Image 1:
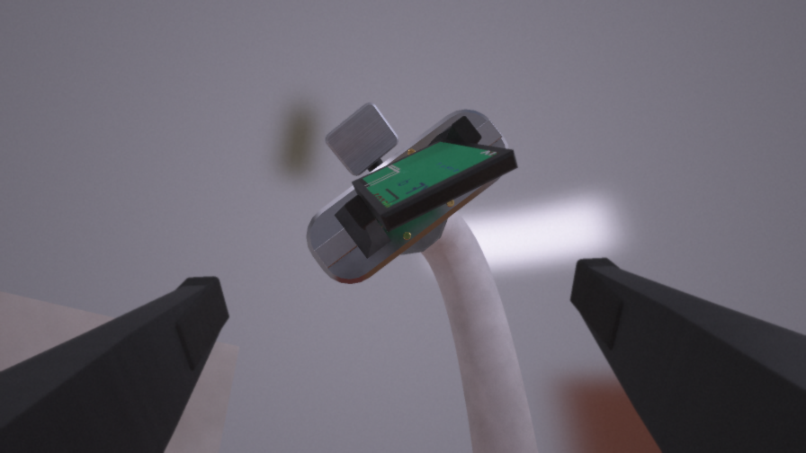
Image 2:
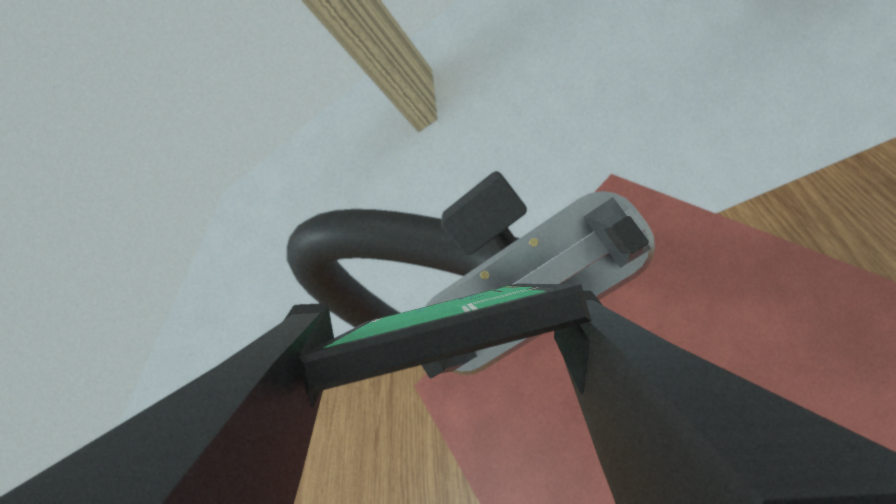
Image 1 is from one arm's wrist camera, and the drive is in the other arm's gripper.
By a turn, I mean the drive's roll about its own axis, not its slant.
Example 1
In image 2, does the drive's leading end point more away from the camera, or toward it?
away
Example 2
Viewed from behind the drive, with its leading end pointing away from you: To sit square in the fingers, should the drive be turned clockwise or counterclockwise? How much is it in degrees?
clockwise, 11°
